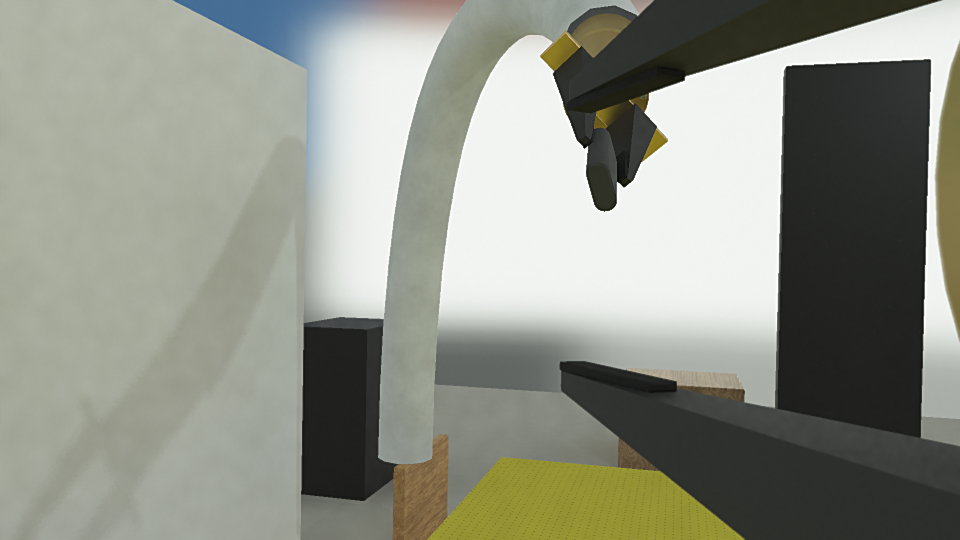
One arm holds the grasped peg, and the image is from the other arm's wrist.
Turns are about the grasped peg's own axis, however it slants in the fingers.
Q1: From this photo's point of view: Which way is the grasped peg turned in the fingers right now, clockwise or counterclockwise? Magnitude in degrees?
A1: 28° clockwise
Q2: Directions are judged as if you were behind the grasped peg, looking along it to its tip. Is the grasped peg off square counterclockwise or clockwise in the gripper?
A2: counterclockwise
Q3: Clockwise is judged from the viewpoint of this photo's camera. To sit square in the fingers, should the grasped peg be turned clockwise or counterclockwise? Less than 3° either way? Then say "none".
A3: counterclockwise
